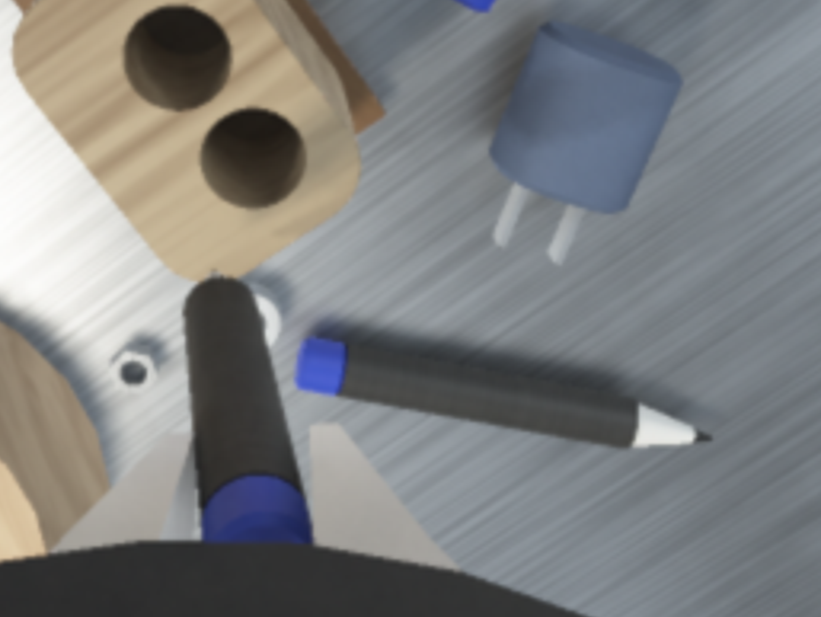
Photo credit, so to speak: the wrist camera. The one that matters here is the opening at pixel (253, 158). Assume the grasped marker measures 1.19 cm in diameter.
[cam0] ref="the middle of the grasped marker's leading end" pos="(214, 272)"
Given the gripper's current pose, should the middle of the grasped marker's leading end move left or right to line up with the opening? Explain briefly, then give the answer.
Leading end at (214, 272), opening at (253, 158)
Gap along the axis ≈ 11.0 mm
Pushed straight in, it lands at (215, 248)
Its miss has a component of 35.8 px left
Scale that way ≈ 5.64 px/mm
Offset = 35.8 / 5.64 = 6.3 mm
So: right

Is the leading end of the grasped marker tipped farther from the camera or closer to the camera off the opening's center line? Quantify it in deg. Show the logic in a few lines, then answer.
If it were straight, the grasped marker would be seen about 23° from end-on
It's seen about 18° from end-on
Its rear end leans 23 - 18 = 5° closer to the camera, so its leading end points farther from the camera
So: 5 degrees farther

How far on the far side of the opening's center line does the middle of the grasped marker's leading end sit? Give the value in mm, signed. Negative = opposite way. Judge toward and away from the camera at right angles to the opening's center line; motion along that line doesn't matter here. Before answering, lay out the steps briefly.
Leading end at (214, 272), opening at (253, 158)
Gap along the axis ≈ 11.0 mm
Pushed straight in, it lands at (215, 248)
Its miss has a component of 90.1 px farther from the camera
Scale that way ≈ 5.3 px/mm
Offset = 90.1 / 5.3 = 17.0 mm
So: 17.0

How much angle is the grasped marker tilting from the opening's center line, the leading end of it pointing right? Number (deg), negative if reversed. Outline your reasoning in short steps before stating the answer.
Leading end at (214, 272)
50 mm back along its center line: (233, 387)
If it were straight, that would be at (205, 419)
The difference has a component of 26.7 px right
At about 7.42 px/mm, that's 26.7 / 7.42 = 3.6 mm
Its rear end leans asin(3.6 / 50) = 4° that way, so its leading end points left
So: -4

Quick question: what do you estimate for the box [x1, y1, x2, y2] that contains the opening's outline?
[199, 107, 306, 209]

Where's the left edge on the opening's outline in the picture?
(199, 157)

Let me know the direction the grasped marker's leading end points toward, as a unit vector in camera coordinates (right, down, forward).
[-0.10, -0.21, 0.97]

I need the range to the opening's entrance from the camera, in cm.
23.2 cm

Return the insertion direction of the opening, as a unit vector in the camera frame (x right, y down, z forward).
[-0.03, -0.30, 0.95]
